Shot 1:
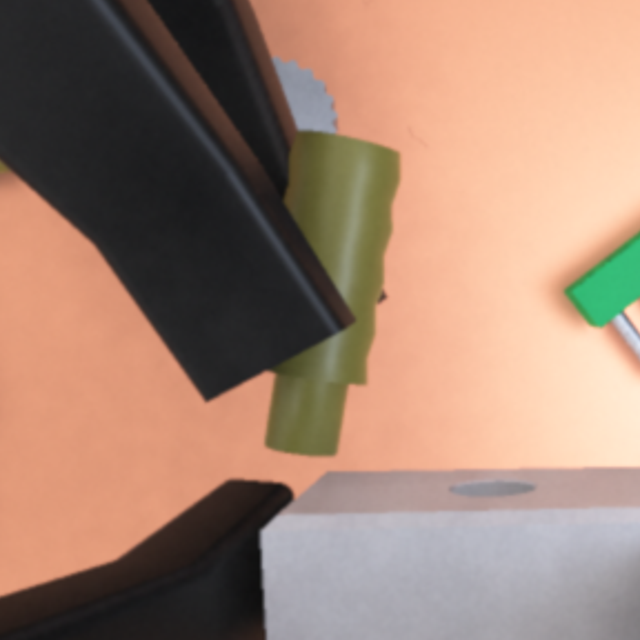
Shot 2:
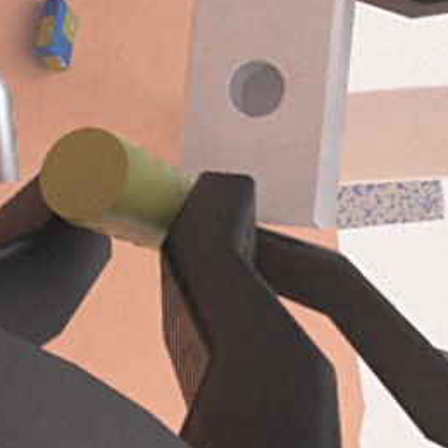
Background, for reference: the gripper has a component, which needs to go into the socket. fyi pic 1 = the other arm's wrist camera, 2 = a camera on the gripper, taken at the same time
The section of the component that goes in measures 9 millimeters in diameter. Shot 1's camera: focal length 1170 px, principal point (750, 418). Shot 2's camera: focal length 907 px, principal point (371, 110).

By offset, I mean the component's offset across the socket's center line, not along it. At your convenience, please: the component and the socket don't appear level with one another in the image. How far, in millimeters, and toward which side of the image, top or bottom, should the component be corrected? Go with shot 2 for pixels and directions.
Toward the top, 25.3 mm
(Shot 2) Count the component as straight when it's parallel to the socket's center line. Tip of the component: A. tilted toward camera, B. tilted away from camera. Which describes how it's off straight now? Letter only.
A
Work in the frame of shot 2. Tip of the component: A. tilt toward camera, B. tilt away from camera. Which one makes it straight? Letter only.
B
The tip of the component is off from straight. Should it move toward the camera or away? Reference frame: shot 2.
away
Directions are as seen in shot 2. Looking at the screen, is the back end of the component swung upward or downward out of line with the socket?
upward
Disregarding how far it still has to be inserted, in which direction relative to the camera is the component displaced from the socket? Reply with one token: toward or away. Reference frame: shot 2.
away
